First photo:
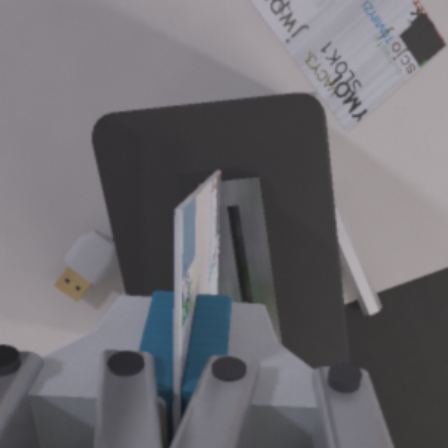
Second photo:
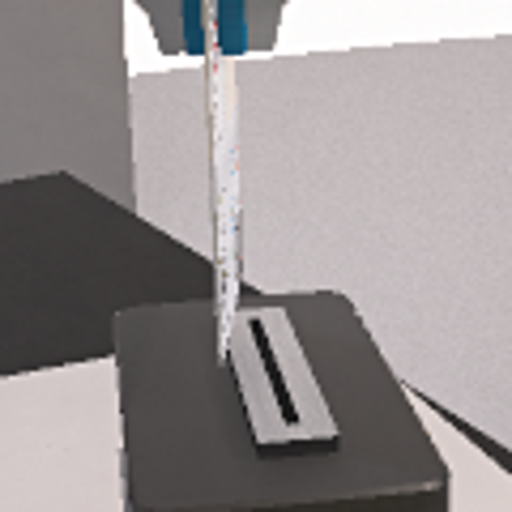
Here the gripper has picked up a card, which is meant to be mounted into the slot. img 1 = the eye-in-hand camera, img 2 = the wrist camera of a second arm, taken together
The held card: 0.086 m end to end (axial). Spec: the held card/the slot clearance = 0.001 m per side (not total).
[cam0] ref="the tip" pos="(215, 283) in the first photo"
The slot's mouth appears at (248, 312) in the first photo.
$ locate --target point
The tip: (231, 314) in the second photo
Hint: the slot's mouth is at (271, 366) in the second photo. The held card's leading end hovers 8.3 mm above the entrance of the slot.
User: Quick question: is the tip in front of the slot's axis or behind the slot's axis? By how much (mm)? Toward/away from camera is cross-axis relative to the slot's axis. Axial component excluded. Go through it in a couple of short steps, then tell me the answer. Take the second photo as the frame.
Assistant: The second photo: tip at (231, 314), slot at (271, 366)
The first photo: tip at (215, 283), slot at (248, 312)
Let g be the gap along the axis, d the offset away from the second photo's camera, and s the offset to the right in the second photo
s ≈ -7.9 mm
In the second photo it looks 11.5 mm out along the axis: 0.92 g + 0.4 d + 0.01 s = 11.5
In the first photo it looks -6.8 mm out along the axis: 0.25 g - 0.96 d - 0.07 s = -6.8
Solving: g = 8.3 mm, d = 9.8 mm
=> behind, 9.8 mm

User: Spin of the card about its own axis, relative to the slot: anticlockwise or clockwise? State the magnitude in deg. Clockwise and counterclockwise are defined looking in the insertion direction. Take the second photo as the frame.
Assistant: clockwise, 11°

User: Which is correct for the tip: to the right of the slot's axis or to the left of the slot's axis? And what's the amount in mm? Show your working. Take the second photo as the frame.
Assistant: Tip at (231, 314), slot at (271, 366)
Gap along the axis ≈ 8.3 mm
Pushed straight in, it lands at (233, 350)
Its miss has a component of 37.4 px to the left
Scale that way ≈ 4.72 px/mm
Offset = 37.4 / 4.72 = 7.9 mm
=> left, 7.9 mm
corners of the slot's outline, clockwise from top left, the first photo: (226, 206), (238, 204), (268, 406), (258, 407)
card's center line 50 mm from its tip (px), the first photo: (199, 342)
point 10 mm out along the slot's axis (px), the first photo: (248, 321)
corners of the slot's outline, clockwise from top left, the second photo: (247, 319), (260, 318), (301, 424), (285, 425)
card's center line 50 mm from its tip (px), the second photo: (222, 83)
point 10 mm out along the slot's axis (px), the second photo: (270, 322)
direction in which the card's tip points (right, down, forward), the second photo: [0.01, 0.87, 0.49]
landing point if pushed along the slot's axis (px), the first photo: (217, 276)
